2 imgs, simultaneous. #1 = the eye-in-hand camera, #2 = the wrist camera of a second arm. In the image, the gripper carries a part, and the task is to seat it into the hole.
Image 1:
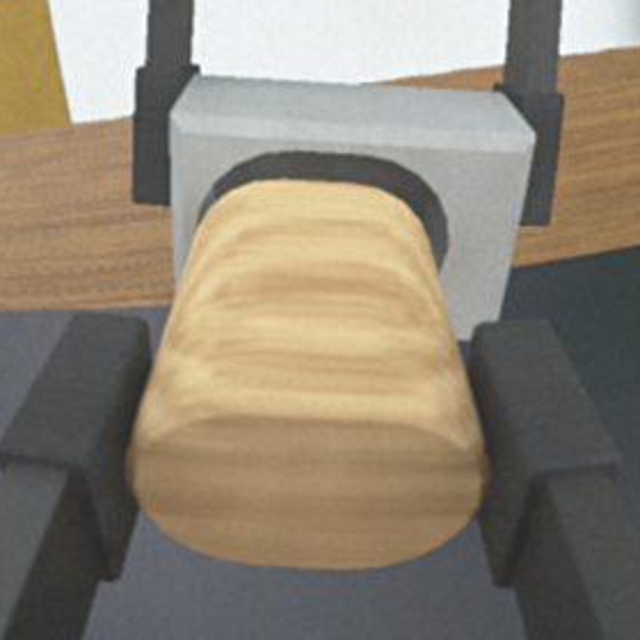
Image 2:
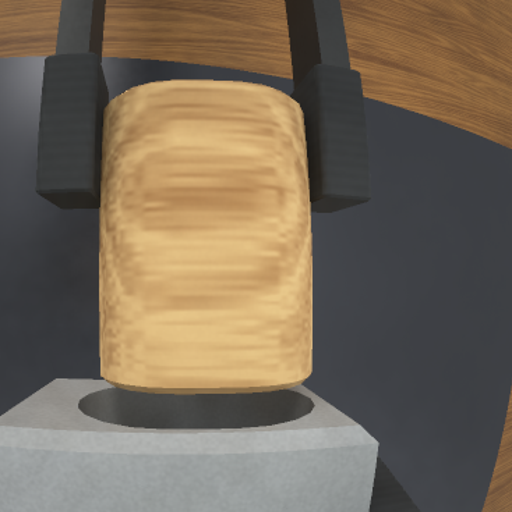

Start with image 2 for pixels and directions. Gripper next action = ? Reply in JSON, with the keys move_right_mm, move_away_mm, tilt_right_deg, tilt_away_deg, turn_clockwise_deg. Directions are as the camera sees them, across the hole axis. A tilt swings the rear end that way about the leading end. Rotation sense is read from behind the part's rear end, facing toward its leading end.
{"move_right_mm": -1.7, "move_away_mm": -0.4, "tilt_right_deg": 0, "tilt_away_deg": 0, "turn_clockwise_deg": 0}
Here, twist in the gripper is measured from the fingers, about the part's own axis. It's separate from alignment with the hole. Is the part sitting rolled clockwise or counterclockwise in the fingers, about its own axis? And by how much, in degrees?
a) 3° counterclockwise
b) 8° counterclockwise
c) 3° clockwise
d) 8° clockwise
c
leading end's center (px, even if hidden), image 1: (311, 256)
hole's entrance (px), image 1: (322, 242)
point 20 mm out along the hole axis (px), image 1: (322, 310)
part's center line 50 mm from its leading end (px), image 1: (307, 495)
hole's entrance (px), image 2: (196, 401)
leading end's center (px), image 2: (206, 377)
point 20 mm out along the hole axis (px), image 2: (196, 293)
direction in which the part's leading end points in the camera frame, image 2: [0.00, 1.00, 0.02]
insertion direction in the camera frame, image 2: [0.00, 1.00, 0.02]
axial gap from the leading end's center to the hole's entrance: 4.4 mm
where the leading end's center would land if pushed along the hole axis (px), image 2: (205, 400)
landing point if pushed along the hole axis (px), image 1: (312, 243)
